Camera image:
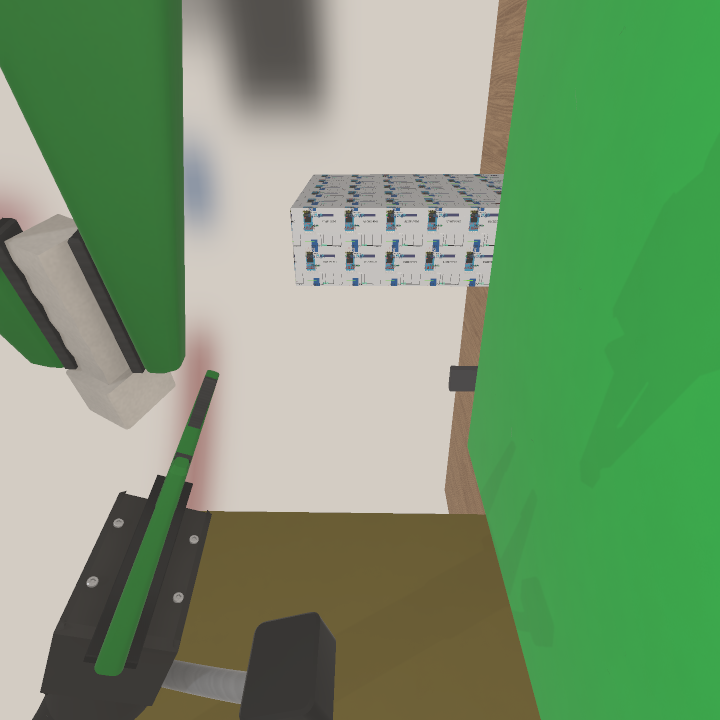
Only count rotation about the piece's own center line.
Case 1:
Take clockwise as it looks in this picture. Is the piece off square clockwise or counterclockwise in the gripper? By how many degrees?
clockwise, 25°
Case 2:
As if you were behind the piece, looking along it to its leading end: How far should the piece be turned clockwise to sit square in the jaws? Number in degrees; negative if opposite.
-25
